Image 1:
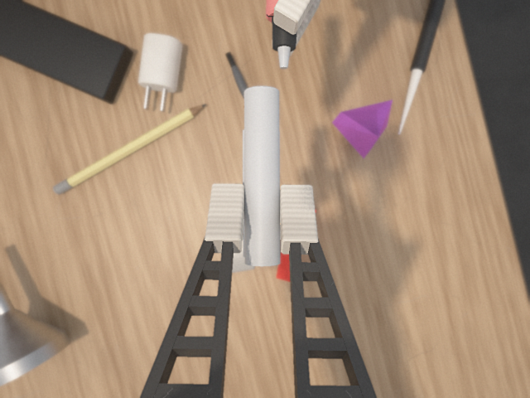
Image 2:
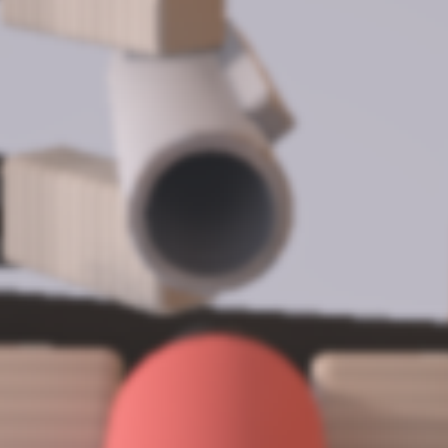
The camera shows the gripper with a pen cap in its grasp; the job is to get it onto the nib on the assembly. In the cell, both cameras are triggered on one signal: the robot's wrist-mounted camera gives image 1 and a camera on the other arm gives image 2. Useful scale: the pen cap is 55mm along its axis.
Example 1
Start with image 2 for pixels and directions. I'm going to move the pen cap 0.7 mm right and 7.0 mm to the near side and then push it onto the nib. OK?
Not yet. That move goes the wrong way. Swing the pen cap's tail end 4.4° right, pivoting on its leading end. Move the pen cap 0.7 mm right and 7.0 mm to the far side. Then push it straight on.
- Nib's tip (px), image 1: [283, 68]
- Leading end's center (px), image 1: [261, 91]
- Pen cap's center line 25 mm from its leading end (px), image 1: [262, 168]
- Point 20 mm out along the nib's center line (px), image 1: [282, 130]
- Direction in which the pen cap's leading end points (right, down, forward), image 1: [0.00, -1.00, 0.01]
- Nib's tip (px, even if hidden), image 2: [217, 348]
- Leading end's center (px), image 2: [209, 214]
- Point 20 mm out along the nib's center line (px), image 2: [218, 264]
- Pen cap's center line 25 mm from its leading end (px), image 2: [188, 141]
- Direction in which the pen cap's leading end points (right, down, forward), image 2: [0.08, 0.32, -0.94]
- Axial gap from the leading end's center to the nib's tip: 7.6 mm
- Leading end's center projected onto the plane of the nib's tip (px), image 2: [209, 244]
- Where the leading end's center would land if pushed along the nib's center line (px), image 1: [262, 67]

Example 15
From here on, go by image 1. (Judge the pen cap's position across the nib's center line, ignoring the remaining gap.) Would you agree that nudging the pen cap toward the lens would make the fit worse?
Yes
